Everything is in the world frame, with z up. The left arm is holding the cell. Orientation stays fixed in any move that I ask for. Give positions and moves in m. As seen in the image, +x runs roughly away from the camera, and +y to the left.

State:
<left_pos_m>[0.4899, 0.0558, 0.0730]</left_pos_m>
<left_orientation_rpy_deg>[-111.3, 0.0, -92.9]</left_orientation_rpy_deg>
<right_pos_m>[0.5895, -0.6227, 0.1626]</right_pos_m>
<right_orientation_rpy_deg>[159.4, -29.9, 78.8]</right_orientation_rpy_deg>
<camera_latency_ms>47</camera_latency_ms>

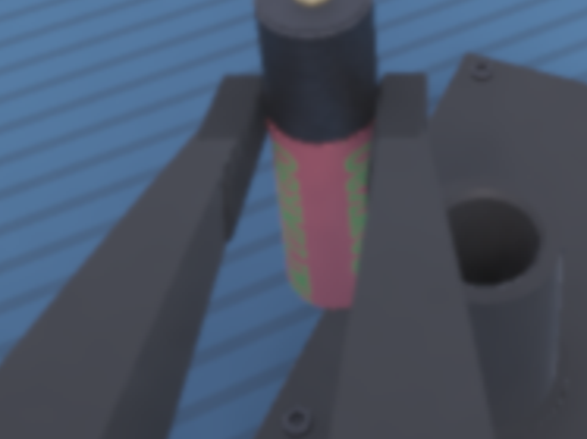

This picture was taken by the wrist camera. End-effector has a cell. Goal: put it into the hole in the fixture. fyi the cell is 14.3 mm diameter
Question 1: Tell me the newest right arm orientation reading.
[159.4, -29.9, 78.8]

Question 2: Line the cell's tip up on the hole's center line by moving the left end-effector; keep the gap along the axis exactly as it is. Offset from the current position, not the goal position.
[0.0070, -0.0211, 0.0000]
